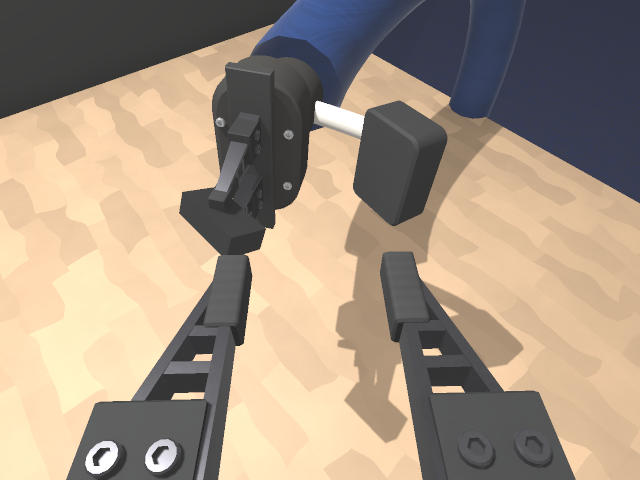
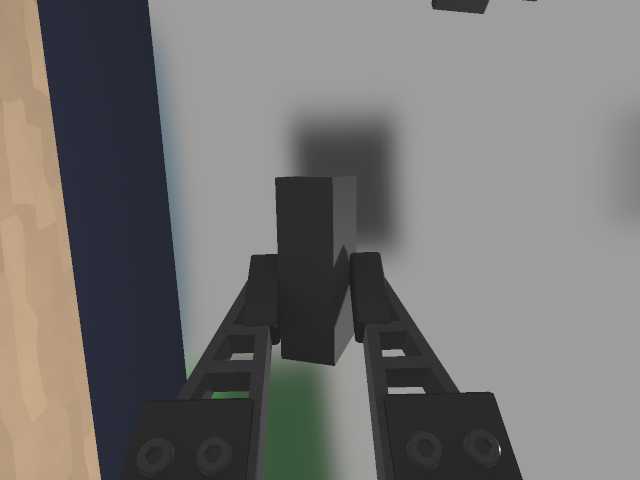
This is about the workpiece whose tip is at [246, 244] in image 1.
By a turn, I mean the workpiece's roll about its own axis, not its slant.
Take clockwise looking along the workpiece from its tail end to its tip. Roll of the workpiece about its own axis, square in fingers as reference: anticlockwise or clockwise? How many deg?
19° anticlockwise
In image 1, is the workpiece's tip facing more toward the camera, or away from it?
Toward
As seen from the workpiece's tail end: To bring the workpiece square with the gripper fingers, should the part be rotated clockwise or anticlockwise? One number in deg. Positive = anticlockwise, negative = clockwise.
-19
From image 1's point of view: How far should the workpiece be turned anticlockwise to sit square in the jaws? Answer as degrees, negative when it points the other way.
+19
